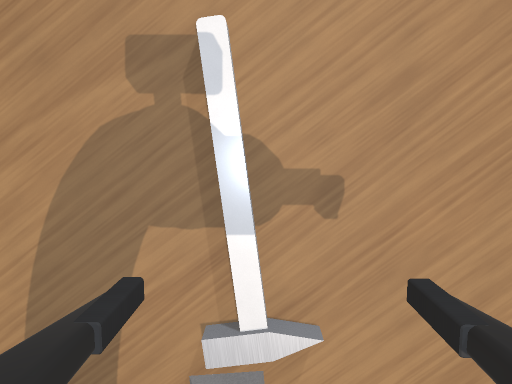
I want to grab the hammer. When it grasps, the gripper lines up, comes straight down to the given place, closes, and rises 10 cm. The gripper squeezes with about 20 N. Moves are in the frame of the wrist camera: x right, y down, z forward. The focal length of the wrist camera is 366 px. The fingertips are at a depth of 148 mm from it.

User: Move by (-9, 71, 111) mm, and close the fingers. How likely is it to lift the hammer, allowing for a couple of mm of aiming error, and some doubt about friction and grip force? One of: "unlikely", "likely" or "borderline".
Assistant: unlikely

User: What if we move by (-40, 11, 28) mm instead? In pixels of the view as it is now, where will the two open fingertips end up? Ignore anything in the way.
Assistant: (78, 295) and (298, 297)

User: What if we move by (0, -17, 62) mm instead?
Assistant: (177, 231) and (361, 231)

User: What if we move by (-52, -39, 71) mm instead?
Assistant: (94, 192) and (270, 192)

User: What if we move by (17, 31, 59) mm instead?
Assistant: (205, 316) and (393, 318)

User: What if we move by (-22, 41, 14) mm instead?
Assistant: (103, 373) and (342, 375)

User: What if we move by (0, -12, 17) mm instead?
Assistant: (155, 251) and (391, 252)

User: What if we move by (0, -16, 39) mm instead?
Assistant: (167, 236) and (374, 237)
